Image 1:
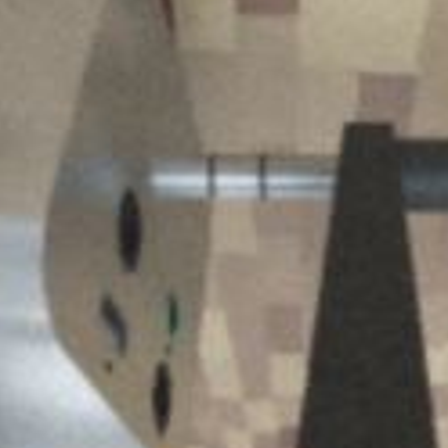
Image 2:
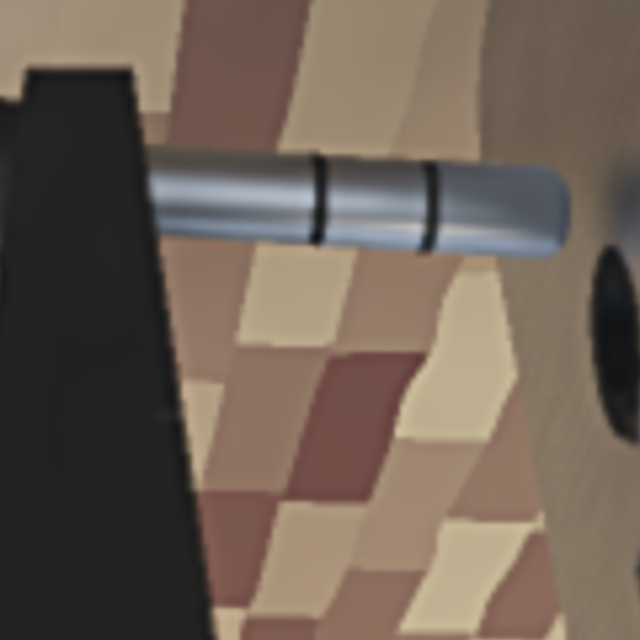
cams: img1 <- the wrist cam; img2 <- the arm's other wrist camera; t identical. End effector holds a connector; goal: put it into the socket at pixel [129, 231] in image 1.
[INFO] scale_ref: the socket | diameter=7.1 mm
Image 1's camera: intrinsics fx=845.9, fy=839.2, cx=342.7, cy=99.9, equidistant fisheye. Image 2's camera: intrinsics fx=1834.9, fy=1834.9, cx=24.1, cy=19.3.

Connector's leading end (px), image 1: (151, 175)
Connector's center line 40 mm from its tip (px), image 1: (417, 175)
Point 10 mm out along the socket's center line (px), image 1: (197, 231)
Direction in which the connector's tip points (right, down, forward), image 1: [-1.00, 0.00, -0.04]
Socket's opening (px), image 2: (616, 341)
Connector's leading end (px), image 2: (561, 213)
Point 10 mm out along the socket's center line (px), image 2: (460, 344)
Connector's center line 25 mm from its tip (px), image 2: (197, 192)
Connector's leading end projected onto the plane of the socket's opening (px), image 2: (587, 213)
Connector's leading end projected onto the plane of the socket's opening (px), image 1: (140, 175)
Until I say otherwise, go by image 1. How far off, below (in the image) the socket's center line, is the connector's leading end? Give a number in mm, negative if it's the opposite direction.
-8.3
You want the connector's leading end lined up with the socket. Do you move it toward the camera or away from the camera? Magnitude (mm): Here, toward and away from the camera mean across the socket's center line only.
Toward, 5.6 mm
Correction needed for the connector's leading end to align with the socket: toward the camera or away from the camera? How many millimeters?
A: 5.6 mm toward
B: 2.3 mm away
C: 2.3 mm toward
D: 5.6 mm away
A
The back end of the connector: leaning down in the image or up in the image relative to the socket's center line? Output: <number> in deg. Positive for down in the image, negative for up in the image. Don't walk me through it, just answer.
1
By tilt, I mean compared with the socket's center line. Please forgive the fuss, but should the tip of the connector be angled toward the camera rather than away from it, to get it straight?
No
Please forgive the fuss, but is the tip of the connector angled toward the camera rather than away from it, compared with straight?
Yes
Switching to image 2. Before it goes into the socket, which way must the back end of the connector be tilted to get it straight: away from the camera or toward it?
The back end must be tilted 3° away from the camera.
